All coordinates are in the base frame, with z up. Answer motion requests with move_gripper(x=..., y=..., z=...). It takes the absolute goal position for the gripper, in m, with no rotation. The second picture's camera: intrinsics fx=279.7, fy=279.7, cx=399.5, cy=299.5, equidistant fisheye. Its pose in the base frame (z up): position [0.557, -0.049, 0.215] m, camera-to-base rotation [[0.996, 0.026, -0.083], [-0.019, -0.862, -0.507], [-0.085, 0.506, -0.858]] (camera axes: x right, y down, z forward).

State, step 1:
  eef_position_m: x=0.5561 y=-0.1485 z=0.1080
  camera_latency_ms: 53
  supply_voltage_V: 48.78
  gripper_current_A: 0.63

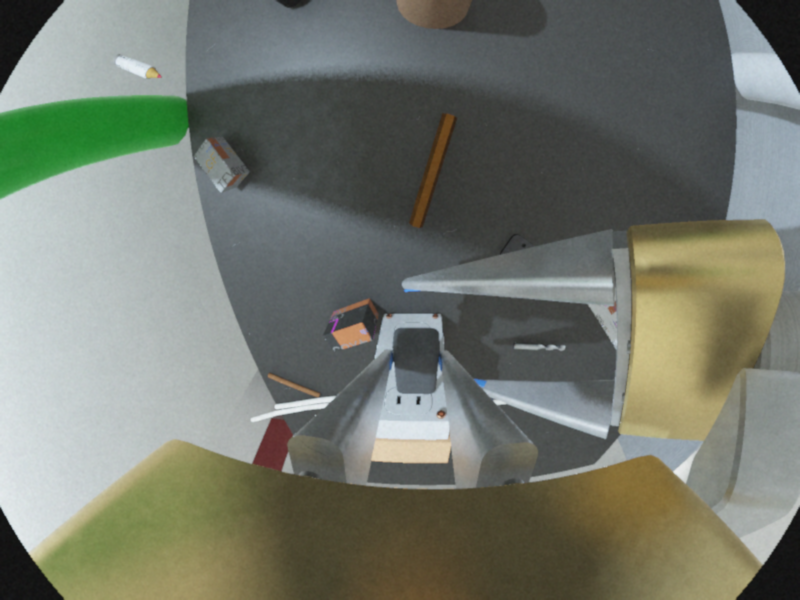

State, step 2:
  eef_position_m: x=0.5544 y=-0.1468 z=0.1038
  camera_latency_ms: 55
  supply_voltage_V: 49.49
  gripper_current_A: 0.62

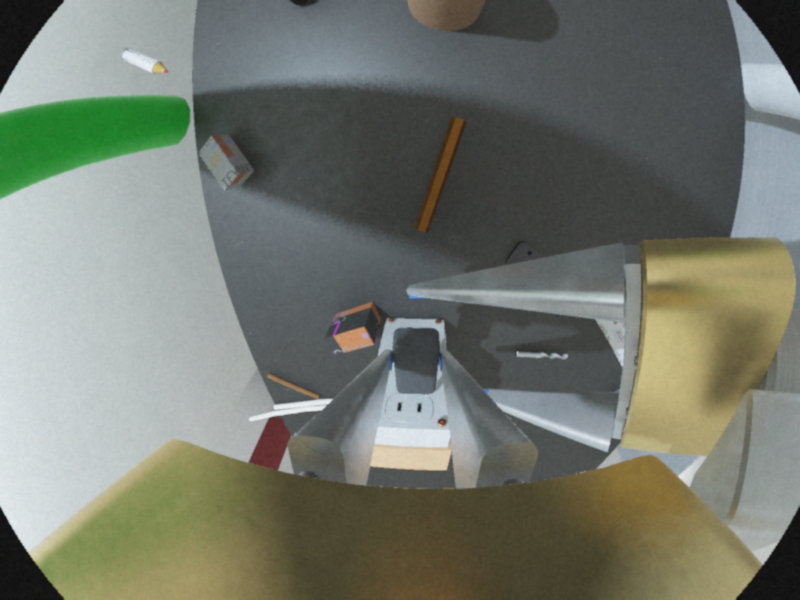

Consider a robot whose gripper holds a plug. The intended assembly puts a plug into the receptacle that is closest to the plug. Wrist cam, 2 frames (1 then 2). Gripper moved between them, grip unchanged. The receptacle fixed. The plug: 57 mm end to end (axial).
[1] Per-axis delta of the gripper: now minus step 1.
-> x=-0.0017 y=0.0017 z=-0.0042
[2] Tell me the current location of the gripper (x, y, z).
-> x=0.5544 y=-0.1468 z=0.1038
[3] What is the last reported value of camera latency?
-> 55 ms
